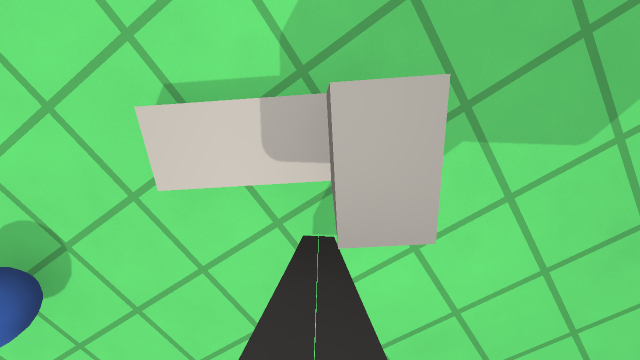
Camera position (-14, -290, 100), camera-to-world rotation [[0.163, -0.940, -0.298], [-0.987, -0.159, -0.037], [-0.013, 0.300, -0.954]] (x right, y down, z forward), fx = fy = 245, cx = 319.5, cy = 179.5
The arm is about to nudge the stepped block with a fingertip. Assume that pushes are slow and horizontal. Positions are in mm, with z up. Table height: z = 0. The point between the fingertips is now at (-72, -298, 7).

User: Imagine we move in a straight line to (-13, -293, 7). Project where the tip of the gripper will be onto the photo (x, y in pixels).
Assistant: (332, 100)

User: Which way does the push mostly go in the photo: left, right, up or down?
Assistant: up

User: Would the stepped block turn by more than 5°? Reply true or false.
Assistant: true

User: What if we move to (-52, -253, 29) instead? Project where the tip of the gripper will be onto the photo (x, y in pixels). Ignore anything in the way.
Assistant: (188, 205)
